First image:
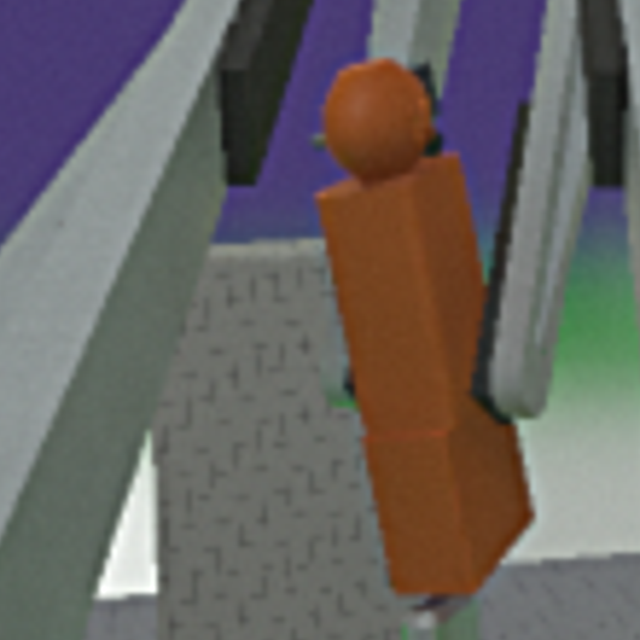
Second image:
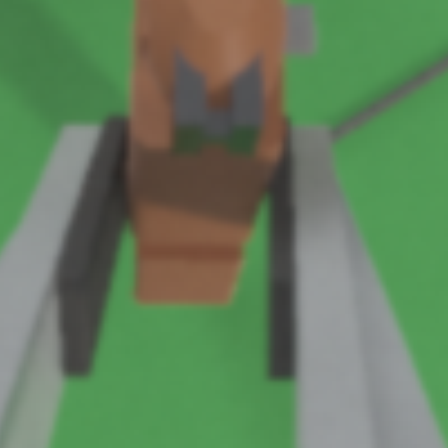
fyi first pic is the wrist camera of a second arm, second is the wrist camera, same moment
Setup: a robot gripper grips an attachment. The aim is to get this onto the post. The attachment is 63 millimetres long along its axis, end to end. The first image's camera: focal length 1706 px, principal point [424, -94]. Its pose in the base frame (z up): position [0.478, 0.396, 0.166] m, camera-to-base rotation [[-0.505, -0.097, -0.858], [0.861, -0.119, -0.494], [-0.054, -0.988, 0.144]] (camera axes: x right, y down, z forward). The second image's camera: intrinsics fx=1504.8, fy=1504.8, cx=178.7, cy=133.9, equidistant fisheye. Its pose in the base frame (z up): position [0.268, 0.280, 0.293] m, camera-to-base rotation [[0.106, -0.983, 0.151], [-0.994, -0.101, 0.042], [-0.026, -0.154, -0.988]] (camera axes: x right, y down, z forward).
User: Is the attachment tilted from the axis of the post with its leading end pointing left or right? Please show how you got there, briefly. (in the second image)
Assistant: Leading end at [182, 216]
50 mm back along its center line: [210, 46]
If it were straight, that would be at [168, 157]
The difference has a component of 41.8 px right
At about 11.57 px/mm, that's 41.8 / 11.57 = 3.6 mm
Its upper end leans asin(3.6 / 50) = 4° that way, so its leading end points left
Answer: Left
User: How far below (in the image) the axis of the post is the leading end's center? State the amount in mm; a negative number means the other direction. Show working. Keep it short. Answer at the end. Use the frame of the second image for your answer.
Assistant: Leading end at [182, 216], post at [180, 141]
Gap along the axis ≈ 2.6 mm
Pushed straight on, it lands at [182, 218]
Its miss has a component of 77.2 px down in the image
Scale that way ≈ 8.23 px/mm
Offset = 77.2 / 8.23 = 9.4 mm
Answer: 9.4
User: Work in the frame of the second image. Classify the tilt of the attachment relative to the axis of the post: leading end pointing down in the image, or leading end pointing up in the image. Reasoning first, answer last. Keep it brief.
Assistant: Leading end at [182, 216]
50 mm back along its center line: [210, 46]
If it were straight, that would be at [168, 157]
The difference has a component of 113.4 px up in the image
At about 11.39 px/mm, that's 113.4 / 11.39 = 10.0 mm
Its upper end leans asin(10.0 / 50) = 12° that way, so its leading end points down in the image
Answer: Down
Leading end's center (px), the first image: [467, 556]
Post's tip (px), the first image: [439, 598]
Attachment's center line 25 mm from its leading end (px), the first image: [426, 360]
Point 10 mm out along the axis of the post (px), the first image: [435, 510]
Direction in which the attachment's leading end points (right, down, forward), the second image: [-0.05, 0.35, 0.94]
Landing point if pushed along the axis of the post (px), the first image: [468, 578]
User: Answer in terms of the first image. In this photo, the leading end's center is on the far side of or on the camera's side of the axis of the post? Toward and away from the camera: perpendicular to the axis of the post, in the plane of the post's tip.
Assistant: Far side
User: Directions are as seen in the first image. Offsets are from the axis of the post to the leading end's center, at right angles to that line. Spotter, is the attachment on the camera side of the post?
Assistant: No
